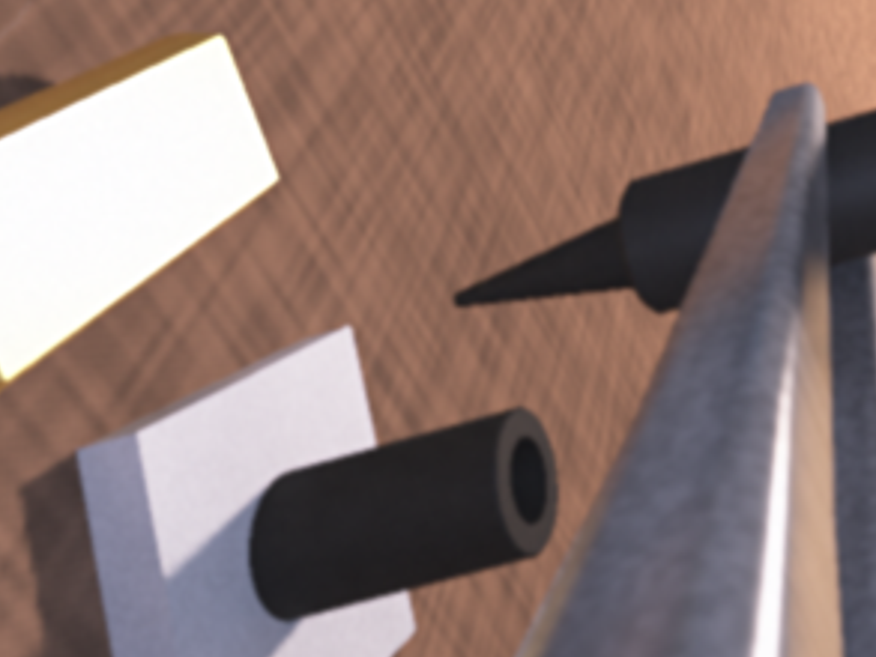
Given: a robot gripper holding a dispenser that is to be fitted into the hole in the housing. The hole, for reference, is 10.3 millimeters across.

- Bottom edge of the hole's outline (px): [535, 524]
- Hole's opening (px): [529, 479]
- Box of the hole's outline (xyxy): [509, 435, 547, 525]
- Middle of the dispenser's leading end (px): [457, 300]
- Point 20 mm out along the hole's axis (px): [677, 439]
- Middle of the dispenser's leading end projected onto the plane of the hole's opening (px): [421, 310]
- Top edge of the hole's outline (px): [522, 435]
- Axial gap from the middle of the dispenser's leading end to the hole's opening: 4.5 mm

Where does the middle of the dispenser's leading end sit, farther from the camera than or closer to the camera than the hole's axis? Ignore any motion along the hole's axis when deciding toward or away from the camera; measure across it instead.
Closer

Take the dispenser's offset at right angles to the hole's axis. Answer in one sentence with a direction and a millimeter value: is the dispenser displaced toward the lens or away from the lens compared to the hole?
It is displaced 20.5 mm toward the lens.

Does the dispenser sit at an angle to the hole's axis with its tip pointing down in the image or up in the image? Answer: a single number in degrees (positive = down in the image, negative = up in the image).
0.0
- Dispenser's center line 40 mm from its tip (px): [783, 206]
